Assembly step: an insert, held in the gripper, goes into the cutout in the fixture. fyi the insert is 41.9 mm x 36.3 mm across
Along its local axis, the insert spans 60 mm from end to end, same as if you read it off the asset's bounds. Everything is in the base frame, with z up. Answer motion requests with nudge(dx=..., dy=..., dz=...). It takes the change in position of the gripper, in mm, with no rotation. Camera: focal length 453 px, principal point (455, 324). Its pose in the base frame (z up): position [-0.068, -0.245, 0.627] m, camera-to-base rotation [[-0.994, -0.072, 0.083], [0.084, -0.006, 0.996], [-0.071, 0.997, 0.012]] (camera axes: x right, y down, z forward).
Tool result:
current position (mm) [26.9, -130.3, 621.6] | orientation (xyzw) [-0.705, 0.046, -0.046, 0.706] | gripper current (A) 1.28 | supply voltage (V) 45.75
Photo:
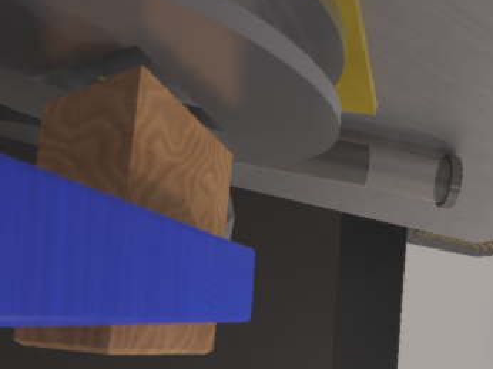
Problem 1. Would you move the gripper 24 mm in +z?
nudge(dx=0.0, dy=0.0, dz=24.0)
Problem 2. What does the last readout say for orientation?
[-0.705, 0.046, -0.046, 0.706]
